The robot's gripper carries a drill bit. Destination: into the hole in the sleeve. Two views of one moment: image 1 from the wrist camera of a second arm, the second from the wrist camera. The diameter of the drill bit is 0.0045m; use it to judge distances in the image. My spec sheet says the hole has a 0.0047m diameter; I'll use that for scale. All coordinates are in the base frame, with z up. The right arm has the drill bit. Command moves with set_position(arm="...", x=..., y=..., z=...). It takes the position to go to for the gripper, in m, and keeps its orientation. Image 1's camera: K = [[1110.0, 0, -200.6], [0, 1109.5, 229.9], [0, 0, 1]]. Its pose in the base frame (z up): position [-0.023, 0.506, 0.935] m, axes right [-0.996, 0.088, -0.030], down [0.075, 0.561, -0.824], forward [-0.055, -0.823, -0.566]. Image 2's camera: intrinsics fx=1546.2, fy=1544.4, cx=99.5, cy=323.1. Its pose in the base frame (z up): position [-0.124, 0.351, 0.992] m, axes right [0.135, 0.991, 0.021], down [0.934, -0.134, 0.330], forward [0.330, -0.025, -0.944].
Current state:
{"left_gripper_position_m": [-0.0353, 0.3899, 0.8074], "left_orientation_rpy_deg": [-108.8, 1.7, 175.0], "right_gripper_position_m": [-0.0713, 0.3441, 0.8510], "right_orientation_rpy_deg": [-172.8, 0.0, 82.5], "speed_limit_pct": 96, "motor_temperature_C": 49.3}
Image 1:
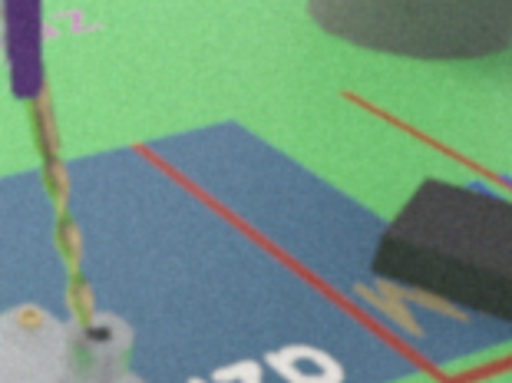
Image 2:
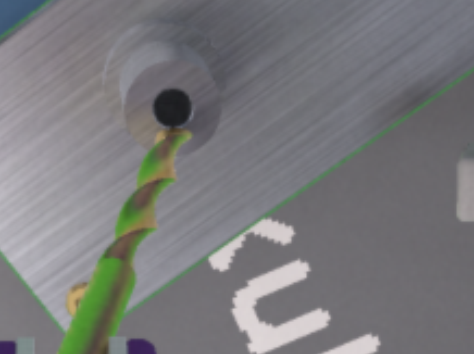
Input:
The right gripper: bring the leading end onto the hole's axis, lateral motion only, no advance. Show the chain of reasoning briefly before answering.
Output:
Now at [-0.0713, 0.3441, 0.8510]
Move by [-0.0028, 0.0003, 0.0000]
x: -0.0713 - 0.0028 = -0.0741
y: 0.3441 + 0.0003 = 0.3444
z: 0.8510 + 0.0000 = 0.8510
Answer: set_position(arm="right", x=-0.0741, y=0.3444, z=0.8510)
